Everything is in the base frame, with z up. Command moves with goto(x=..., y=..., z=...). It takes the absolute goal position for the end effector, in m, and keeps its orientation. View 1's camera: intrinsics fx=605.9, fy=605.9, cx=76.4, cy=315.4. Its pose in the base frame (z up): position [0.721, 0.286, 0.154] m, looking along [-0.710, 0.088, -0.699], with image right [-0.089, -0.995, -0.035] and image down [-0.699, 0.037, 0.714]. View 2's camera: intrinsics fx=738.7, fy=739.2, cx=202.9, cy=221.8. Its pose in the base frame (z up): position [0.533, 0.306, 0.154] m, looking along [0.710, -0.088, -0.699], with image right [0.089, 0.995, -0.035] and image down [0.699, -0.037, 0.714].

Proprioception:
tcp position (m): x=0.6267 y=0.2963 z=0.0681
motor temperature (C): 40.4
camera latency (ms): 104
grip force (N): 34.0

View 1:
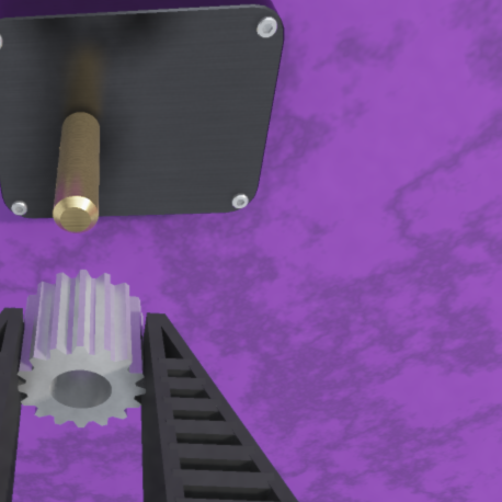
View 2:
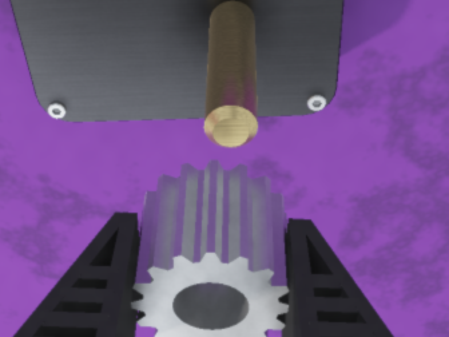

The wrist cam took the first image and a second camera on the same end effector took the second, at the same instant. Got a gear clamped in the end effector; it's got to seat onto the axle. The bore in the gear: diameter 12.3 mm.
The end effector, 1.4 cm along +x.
goto(x=0.6407, y=0.2963, z=0.0681)
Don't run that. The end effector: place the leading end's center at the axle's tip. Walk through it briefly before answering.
Now at x=0.6267 y=0.2963 z=0.0681
Move by x=0.0045 y=0.0025 z=-0.0286
x: 0.6267 + 0.0045 = 0.6312
y: 0.2963 + 0.0025 = 0.2988
z: 0.0681 - 0.0286 = 0.0395
So: goto(x=0.6312, y=0.2988, z=0.0395)
